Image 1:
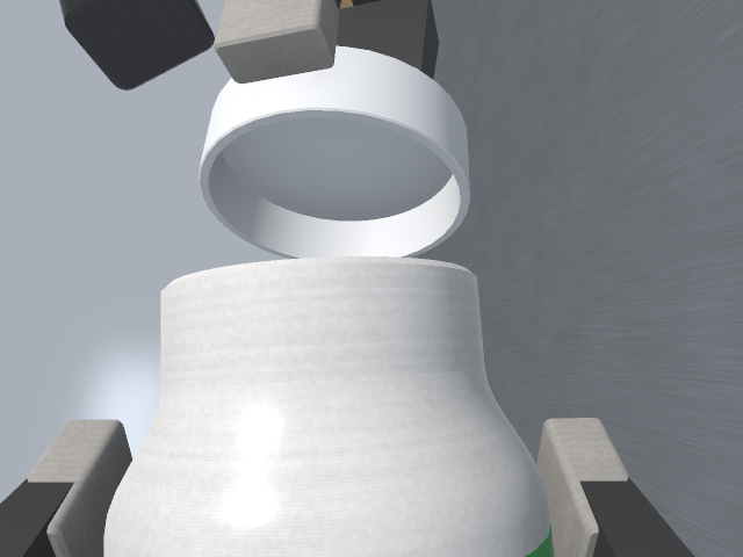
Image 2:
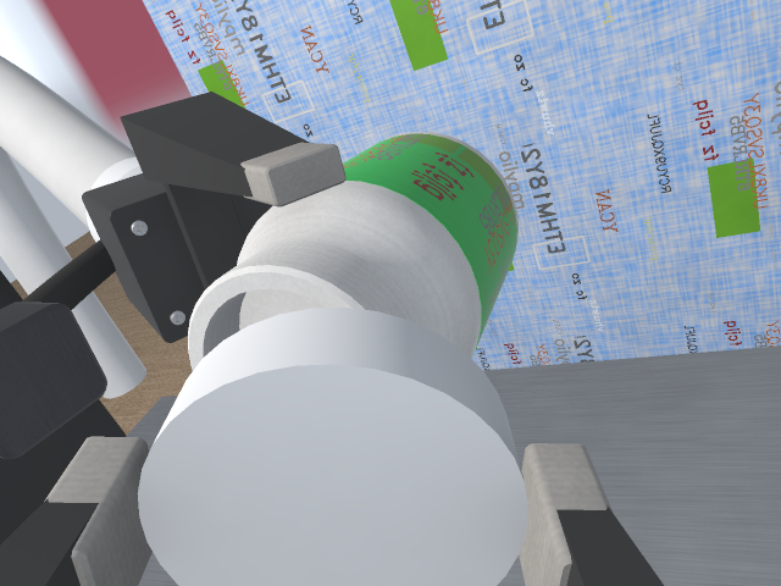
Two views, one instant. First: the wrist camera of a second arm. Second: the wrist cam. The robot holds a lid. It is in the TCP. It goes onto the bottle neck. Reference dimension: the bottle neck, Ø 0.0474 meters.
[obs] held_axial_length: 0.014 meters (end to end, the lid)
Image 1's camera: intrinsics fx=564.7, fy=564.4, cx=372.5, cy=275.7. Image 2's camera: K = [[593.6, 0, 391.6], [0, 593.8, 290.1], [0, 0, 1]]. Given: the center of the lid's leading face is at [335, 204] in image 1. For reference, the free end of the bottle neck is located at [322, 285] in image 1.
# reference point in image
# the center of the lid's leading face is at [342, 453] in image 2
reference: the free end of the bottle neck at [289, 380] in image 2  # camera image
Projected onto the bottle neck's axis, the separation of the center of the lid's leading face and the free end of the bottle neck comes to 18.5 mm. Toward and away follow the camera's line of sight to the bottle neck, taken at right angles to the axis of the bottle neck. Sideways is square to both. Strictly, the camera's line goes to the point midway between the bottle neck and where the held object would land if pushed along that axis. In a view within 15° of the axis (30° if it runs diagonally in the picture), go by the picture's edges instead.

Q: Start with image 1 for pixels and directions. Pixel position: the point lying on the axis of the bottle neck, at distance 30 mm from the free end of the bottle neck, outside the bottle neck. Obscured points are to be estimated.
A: [314, 104]
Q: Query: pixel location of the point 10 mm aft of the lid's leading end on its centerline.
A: [338, 163]
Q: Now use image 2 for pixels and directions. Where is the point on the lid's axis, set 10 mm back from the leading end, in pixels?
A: [336, 503]
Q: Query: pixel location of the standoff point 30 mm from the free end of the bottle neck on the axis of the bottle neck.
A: [195, 489]
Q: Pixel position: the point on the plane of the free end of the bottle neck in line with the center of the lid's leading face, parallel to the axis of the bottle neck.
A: [382, 387]
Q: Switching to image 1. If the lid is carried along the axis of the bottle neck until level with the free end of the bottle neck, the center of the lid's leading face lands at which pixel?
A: [340, 299]
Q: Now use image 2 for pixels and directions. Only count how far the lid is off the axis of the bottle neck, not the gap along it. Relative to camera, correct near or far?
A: Far
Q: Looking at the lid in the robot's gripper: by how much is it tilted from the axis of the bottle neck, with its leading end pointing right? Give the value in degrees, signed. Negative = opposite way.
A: -17
